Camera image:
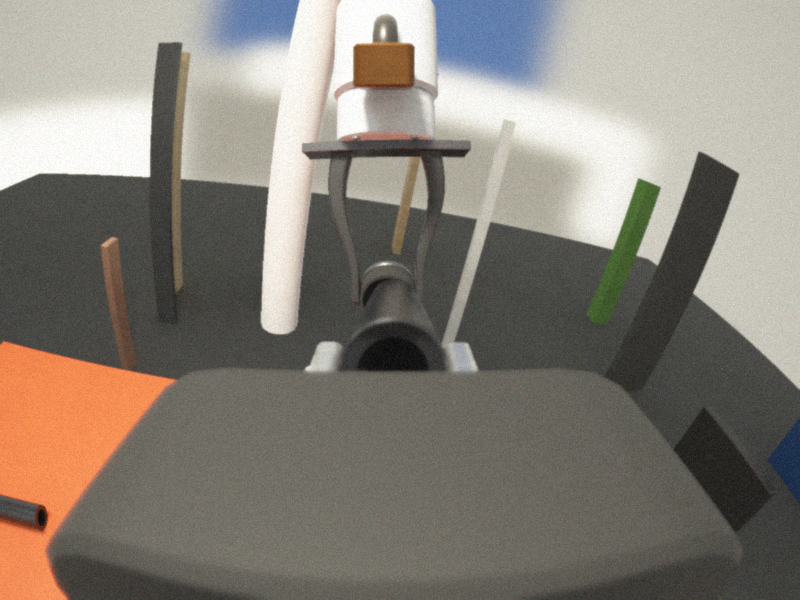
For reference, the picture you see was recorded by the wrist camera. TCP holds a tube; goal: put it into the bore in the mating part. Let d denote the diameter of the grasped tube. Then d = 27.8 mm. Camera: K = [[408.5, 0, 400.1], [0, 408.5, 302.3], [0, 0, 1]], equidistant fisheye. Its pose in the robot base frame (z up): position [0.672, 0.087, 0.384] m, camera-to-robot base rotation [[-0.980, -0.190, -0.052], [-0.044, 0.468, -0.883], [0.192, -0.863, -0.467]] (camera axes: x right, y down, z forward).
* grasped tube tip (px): (394, 303)
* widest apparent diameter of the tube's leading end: 48 px
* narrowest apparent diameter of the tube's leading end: 48 px
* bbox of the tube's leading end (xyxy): [370, 279, 418, 326]
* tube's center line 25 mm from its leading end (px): (394, 309)
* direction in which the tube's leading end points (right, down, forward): [-0.01, -0.13, 0.99]
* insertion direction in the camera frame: [-0.01, -0.38, 0.92]
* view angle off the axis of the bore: 22 deg
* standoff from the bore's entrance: 3.8 mm
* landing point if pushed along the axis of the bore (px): (394, 300)

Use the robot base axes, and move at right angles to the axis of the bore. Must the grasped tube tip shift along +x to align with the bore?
yes

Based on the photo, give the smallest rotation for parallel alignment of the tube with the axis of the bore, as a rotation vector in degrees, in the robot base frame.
[-15, -1, 3]

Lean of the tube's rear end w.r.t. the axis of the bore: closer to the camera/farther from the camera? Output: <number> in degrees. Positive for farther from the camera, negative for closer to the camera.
-15

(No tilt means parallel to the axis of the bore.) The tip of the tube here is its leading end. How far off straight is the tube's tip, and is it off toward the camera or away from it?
15°, away from the camera

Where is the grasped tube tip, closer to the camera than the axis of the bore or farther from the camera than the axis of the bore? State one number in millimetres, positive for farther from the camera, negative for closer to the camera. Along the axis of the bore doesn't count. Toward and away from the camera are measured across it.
-0.7

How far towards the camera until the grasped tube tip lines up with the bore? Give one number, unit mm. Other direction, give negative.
-0.7

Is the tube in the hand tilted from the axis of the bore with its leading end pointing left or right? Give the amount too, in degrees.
1 deg right

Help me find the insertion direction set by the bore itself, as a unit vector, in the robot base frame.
[0.04, -0.99, -0.10]
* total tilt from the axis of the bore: 15 deg
